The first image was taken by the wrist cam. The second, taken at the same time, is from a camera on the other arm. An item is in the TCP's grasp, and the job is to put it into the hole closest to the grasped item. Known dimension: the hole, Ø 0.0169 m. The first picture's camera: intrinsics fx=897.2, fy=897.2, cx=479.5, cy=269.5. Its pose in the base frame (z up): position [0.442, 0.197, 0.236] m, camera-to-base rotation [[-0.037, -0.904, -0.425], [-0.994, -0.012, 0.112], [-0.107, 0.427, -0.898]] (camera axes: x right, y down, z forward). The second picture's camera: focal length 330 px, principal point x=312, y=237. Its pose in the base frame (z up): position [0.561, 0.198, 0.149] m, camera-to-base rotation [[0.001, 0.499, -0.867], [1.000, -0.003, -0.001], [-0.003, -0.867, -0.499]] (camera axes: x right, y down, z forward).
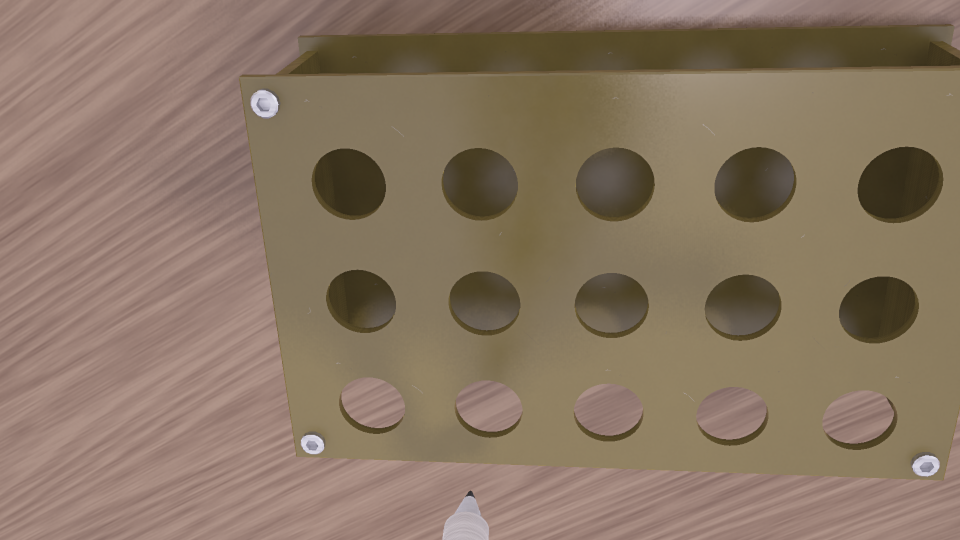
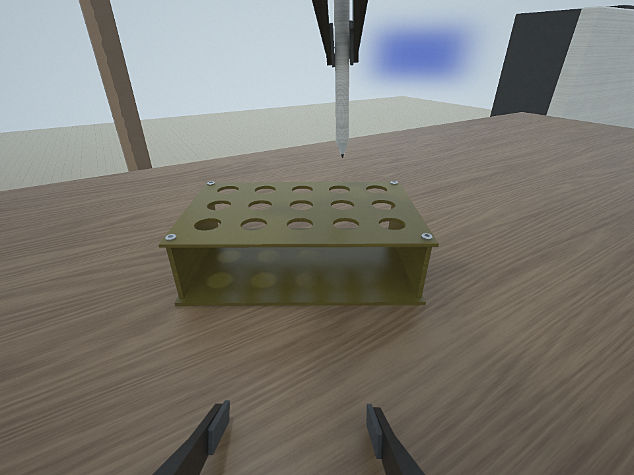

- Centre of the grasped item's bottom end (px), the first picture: x=470, y=492
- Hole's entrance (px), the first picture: x=488, y=409
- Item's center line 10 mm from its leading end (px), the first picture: x=467, y=521
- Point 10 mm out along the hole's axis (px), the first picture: x=484, y=433
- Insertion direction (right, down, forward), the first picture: [0.11, -0.43, 0.90]
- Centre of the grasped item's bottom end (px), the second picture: x=342, y=157
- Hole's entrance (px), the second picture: x=339, y=189
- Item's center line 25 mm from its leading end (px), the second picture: x=342, y=124
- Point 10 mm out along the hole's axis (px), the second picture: x=339, y=177
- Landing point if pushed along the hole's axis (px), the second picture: x=341, y=186
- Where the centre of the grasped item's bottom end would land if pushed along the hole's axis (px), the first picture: x=481, y=432
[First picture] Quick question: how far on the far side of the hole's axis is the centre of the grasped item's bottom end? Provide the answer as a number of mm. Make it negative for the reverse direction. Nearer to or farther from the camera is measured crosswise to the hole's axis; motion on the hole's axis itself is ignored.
7.0
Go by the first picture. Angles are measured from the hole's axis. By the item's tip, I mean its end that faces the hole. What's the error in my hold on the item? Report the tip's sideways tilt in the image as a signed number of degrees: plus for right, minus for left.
-3°
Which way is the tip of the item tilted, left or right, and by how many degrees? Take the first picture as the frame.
Left, 3 degrees
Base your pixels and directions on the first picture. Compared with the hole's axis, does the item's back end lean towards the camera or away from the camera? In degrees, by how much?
2 degrees towards
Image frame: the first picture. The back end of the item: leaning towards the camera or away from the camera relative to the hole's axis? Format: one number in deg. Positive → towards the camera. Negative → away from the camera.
2
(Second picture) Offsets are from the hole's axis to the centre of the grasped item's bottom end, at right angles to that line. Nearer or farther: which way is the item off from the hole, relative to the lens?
Farther
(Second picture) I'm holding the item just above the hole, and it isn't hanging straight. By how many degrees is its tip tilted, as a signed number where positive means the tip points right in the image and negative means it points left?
3°
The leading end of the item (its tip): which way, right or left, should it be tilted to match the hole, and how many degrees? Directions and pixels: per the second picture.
Left, 3°
